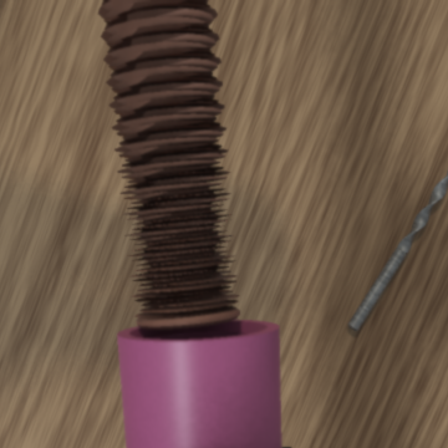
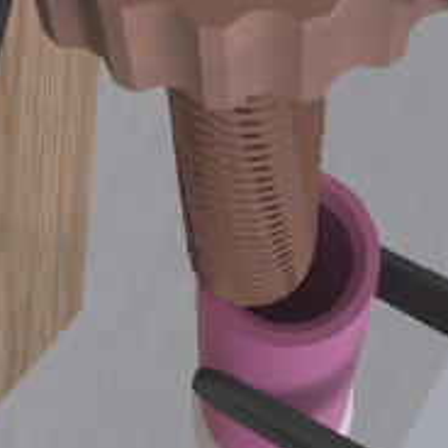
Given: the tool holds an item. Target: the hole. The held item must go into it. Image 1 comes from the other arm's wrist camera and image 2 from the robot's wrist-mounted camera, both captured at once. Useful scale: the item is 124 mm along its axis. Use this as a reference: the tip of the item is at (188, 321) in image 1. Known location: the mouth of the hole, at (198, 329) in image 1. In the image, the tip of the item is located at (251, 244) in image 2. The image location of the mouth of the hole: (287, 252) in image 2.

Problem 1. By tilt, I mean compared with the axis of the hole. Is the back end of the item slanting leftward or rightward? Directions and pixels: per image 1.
It slants leftward.
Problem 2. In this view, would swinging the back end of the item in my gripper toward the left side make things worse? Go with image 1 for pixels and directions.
Yes
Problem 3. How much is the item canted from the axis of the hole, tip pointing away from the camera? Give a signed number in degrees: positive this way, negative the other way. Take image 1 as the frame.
-1
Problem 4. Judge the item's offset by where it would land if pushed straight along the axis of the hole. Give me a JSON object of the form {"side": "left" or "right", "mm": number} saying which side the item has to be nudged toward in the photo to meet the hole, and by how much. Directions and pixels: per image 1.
{"side": "right", "mm": 2}
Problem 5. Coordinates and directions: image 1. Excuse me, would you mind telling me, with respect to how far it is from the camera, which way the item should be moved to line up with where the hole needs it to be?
Nearer the camera
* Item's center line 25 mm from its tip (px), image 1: (174, 179)
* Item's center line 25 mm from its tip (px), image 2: (249, 186)
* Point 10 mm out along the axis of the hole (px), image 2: (290, 228)
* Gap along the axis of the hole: 1 mm
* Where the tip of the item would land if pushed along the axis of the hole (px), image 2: (251, 246)
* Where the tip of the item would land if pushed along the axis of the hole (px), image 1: (188, 326)
